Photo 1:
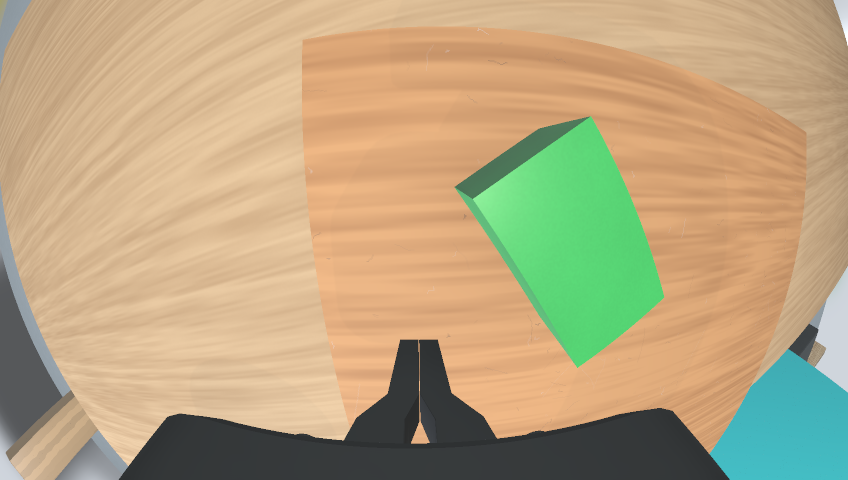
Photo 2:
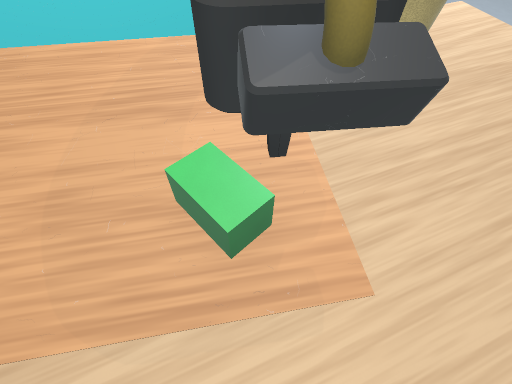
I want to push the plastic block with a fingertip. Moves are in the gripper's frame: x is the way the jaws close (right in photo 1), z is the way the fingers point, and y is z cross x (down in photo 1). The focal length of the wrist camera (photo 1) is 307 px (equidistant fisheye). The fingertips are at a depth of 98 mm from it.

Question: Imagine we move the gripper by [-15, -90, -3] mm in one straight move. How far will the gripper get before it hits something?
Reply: All the way

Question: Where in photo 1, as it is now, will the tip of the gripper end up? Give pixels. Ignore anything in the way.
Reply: [361, 60]

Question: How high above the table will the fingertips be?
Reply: 18 mm

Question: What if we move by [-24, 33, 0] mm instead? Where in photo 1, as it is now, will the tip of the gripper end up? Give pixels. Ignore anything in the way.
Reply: [357, 416]

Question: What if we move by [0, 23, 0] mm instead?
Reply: [419, 401]

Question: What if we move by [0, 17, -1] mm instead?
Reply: [419, 391]

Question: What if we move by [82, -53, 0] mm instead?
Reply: [653, 198]

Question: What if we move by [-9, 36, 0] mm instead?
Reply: [397, 423]
